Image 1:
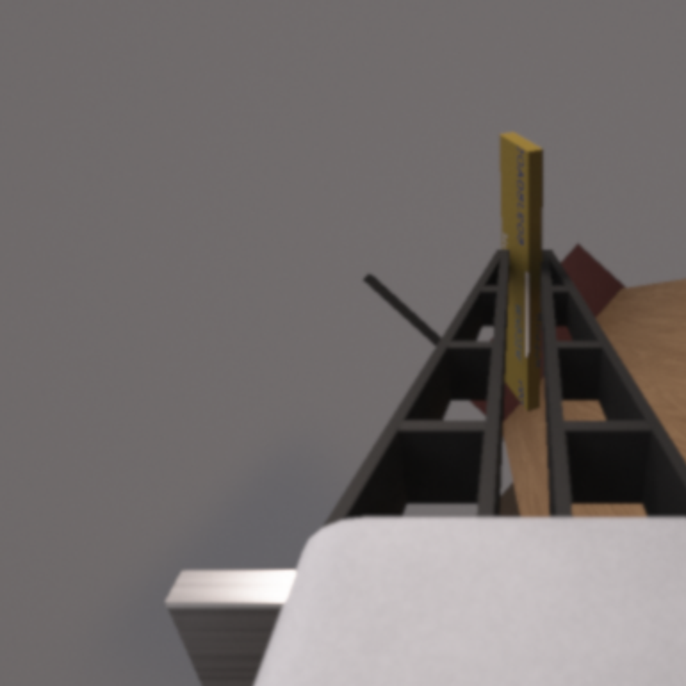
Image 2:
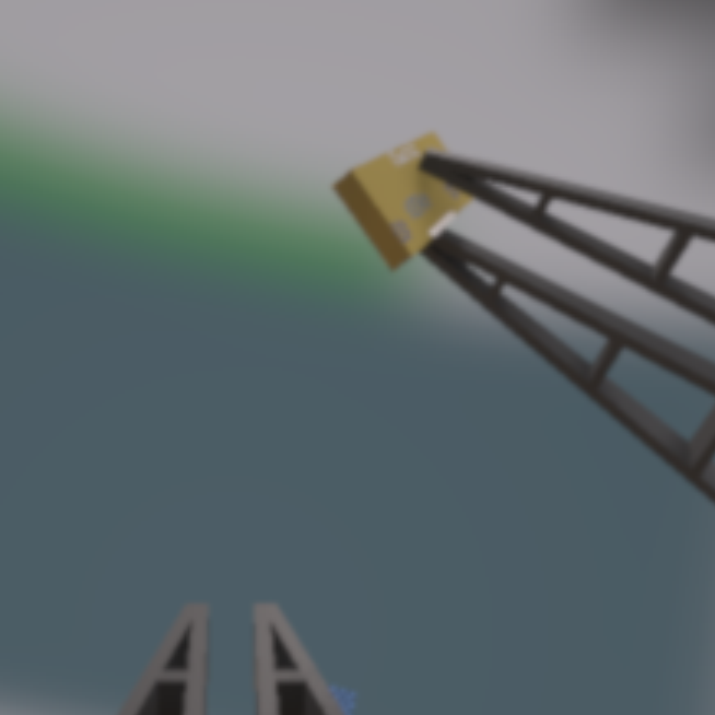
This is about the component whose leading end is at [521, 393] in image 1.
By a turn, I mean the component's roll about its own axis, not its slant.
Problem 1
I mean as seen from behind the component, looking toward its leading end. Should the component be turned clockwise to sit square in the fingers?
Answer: Yes

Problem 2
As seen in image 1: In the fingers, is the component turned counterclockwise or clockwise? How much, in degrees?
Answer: 26° counterclockwise

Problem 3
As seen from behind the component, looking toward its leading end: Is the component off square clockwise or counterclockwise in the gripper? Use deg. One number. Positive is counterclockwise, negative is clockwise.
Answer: 26

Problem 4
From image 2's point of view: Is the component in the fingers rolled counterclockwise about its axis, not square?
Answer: No

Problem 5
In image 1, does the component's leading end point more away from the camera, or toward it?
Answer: Away

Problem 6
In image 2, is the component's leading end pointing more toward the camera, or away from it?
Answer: Toward
